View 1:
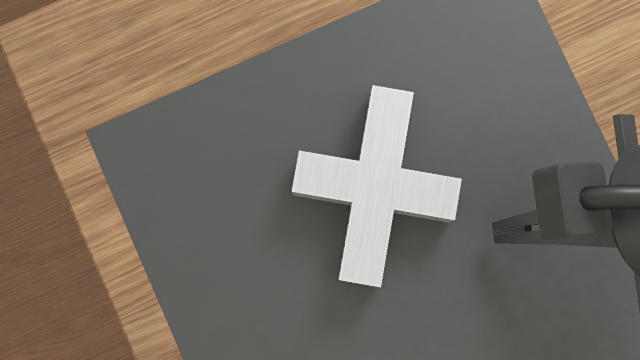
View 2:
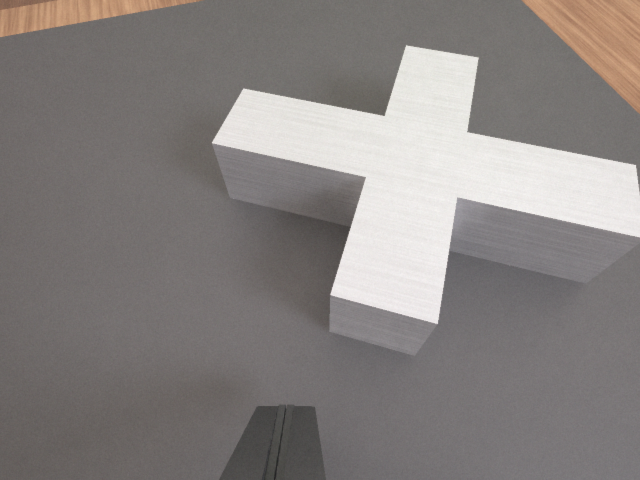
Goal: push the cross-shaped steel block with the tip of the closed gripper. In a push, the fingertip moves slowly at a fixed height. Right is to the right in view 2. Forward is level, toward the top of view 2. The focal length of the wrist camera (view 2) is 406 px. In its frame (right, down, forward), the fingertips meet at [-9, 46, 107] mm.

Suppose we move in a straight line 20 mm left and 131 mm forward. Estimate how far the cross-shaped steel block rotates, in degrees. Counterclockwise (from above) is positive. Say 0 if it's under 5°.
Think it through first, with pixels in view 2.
The push goes from [286, 416] to [253, 85].
In view 2, it goes mostly up.
The center of mass is at [409, 183]. Projected to the push's height, it's at [411, 176].
The push's line passes left of the center of mass.
Pushing up, left of the center of mass, turns it clockwise.
Answer: -30

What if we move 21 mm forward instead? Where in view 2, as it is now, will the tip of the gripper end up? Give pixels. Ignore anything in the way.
[289, 338]

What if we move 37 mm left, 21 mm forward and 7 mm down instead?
[171, 345]

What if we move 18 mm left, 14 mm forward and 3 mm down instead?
[228, 363]
